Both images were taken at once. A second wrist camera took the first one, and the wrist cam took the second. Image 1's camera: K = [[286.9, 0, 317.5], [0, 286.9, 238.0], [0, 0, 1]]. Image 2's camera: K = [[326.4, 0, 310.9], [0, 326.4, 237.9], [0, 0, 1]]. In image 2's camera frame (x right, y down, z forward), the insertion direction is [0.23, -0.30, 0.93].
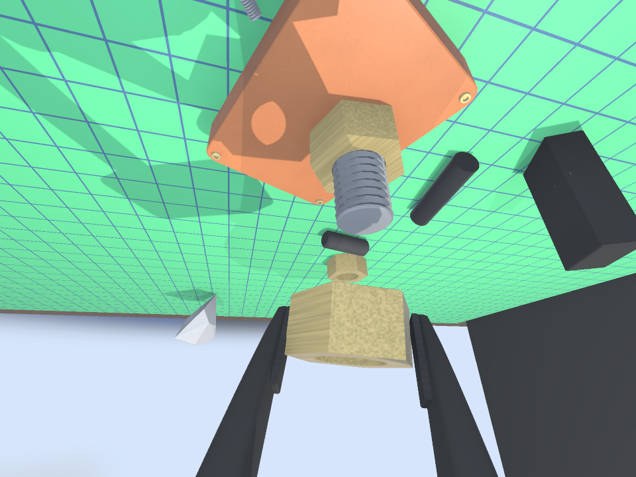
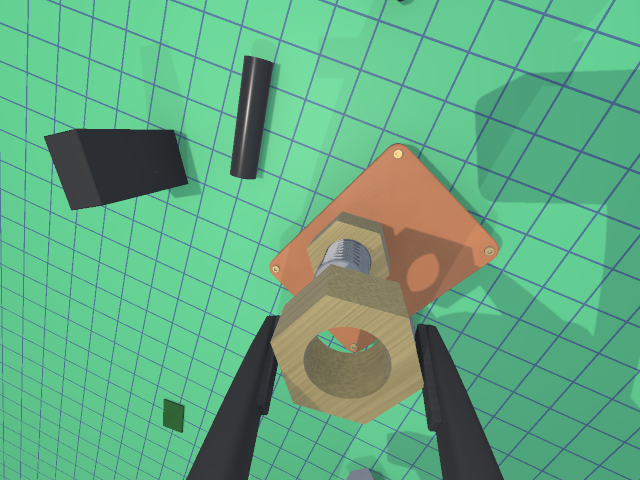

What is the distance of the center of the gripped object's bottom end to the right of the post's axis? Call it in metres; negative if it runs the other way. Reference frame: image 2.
+0.007
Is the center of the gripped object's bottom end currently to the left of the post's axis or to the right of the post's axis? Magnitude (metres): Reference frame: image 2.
Right, 0.007 m
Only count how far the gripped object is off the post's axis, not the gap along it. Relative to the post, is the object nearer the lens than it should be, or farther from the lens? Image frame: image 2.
Nearer
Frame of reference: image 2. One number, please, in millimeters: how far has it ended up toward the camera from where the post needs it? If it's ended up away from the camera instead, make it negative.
+4 mm
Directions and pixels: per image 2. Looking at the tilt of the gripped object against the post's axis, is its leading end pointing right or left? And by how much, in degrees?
Left, 6 deg
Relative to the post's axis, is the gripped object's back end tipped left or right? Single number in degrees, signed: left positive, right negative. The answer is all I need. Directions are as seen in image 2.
-6
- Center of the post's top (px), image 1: (364, 222)
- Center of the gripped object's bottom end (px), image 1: (351, 301)
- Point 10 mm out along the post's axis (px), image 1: (367, 244)
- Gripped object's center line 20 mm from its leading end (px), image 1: (349, 360)
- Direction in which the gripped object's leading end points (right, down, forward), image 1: [0.08, -0.88, 0.47]
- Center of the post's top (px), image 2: (339, 285)
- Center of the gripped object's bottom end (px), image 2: (348, 322)
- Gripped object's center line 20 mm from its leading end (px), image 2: (346, 363)
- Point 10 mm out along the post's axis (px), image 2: (335, 295)
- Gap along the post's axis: 0.032 m
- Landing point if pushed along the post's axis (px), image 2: (357, 282)
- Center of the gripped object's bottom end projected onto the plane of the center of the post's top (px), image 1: (345, 226)
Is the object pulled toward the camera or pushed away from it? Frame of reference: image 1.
pushed
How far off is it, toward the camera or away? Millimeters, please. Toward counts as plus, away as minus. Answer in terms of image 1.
-1 mm
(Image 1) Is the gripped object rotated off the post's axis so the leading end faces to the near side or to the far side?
Far side
